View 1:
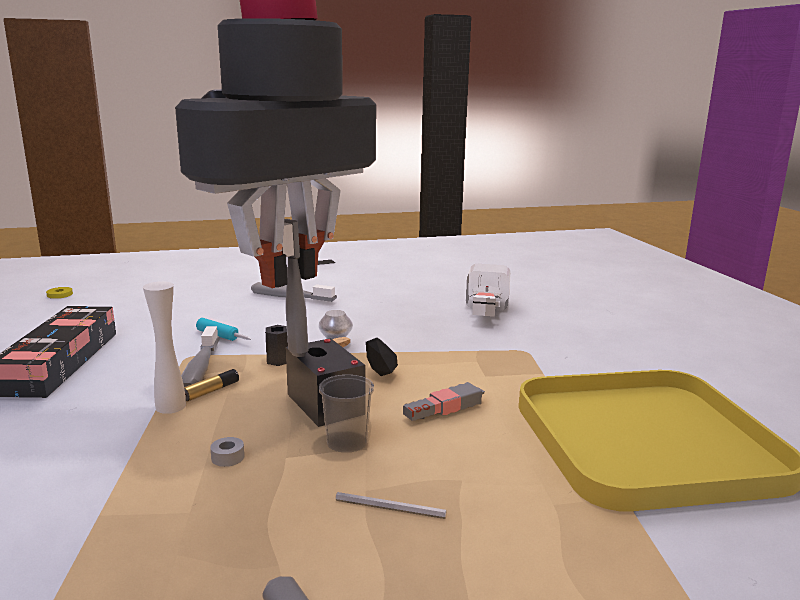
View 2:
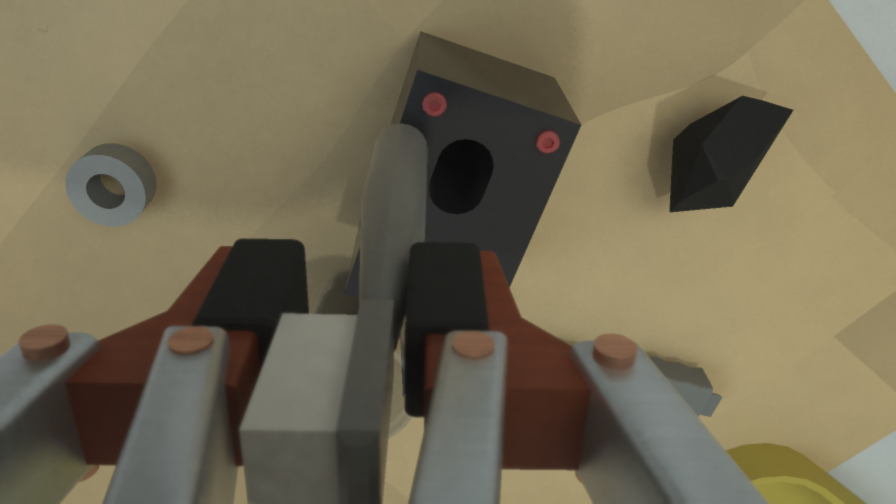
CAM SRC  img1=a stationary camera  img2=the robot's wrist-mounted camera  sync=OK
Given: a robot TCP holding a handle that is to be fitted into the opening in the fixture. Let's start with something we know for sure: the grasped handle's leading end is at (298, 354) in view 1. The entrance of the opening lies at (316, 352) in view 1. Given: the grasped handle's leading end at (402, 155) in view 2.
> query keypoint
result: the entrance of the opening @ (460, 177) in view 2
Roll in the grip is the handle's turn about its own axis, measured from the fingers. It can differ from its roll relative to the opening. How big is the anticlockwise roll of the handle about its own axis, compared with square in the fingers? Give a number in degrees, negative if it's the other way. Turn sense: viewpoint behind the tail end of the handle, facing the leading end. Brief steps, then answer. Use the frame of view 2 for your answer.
Across its leading end, its midline runs from (386, 155) to (417, 156)
Square in the fingers, that would run from (386, 155) to (417, 156)
So it's rolled about 0°
=> 0
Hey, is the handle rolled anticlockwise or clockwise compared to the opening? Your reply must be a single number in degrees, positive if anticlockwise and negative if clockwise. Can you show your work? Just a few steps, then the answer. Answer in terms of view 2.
Across its leading end, its midline runs from (386, 155) to (417, 156)
Matched to the opening, that would run from (387, 151) to (416, 160)
So it's rolled about 17° anticlockwise
=> +17
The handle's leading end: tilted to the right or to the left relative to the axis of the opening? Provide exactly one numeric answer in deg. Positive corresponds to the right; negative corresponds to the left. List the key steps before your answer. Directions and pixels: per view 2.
Leading end at (402, 155)
50 mm back along its center line: (387, 261)
If it were straight, that would be at (389, 272)
The difference has a component of 1.4 px to the left
At about 6.68 px/mm, that's 1.4 / 6.68 = 0.2 mm
Its tail end leans asin(0.2 / 50) = 0° that way
=> 0
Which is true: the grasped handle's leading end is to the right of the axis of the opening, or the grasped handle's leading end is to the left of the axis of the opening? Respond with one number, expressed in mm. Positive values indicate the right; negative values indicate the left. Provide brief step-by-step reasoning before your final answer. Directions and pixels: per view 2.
Leading end at (402, 155), opening at (460, 177)
Gap along the axis ≈ 0.3 mm
Pushed straight in, it lands at (402, 155)
Its miss has a component of 58.9 px to the left
Scale that way ≈ 4.69 px/mm
Offset = 58.9 / 4.69 = 12.6 mm
=> -12.6
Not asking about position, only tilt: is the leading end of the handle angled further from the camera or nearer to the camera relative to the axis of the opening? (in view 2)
Further
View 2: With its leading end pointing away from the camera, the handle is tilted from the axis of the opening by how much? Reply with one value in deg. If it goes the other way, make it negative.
+2
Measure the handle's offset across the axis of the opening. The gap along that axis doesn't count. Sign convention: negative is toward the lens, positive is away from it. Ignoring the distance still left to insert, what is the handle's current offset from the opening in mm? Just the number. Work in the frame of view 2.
-5.0
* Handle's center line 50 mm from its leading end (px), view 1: (294, 286)
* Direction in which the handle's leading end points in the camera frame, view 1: [0.02, 0.95, 0.30]
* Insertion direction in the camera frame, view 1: [-0.02, 0.95, 0.33]
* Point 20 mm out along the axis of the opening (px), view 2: (464, 217)
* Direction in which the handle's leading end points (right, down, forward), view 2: [-0.01, -0.43, 0.90]
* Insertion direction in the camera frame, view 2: [-0.02, -0.46, 0.89]
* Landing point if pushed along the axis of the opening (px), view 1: (298, 355)
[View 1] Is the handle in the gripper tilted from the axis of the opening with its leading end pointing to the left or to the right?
Right
